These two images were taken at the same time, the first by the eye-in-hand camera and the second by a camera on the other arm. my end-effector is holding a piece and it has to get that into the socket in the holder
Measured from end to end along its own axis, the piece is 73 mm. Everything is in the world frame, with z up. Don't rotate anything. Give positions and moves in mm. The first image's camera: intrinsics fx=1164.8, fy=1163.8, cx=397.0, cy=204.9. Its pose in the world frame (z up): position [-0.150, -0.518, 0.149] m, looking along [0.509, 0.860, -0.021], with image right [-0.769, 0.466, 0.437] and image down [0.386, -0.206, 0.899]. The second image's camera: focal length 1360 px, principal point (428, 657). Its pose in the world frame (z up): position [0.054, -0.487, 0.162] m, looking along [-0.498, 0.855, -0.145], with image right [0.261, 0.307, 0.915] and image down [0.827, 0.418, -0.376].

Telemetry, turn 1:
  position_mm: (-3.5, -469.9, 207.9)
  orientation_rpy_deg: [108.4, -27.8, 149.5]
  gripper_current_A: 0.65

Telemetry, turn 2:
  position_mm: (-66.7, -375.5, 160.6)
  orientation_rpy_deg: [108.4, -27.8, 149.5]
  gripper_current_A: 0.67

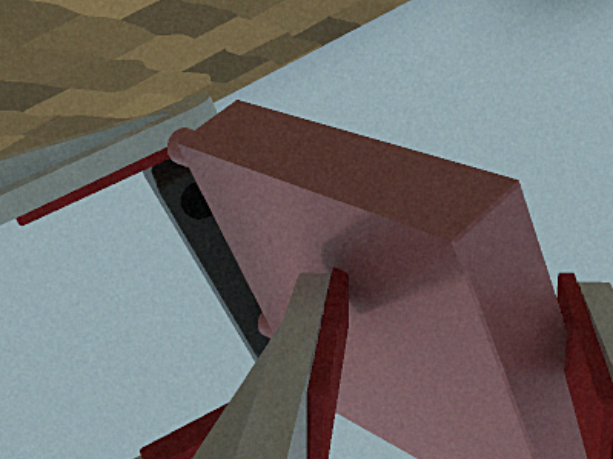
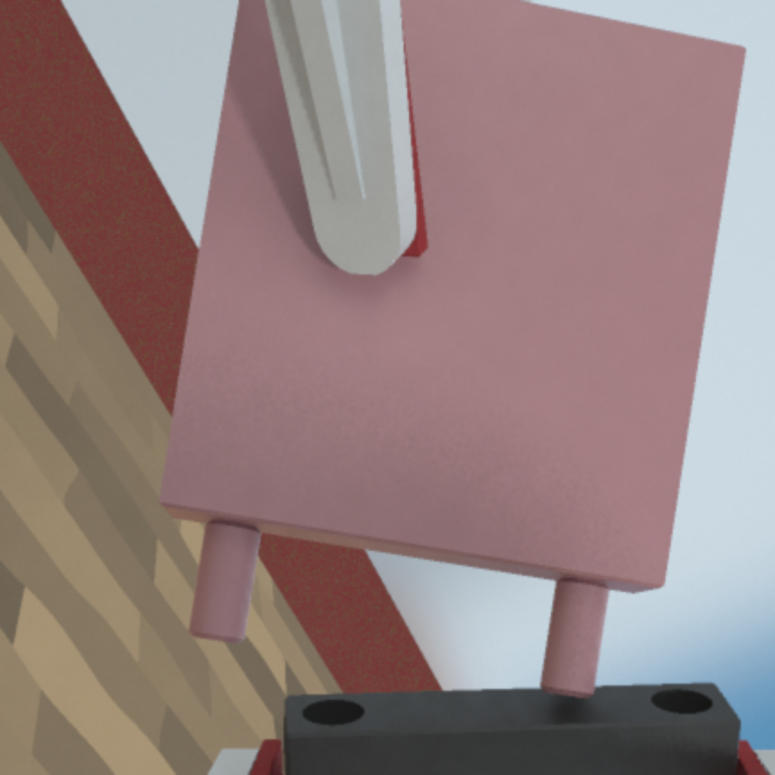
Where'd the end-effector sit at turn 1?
(-3.5, -469.9, 207.9)
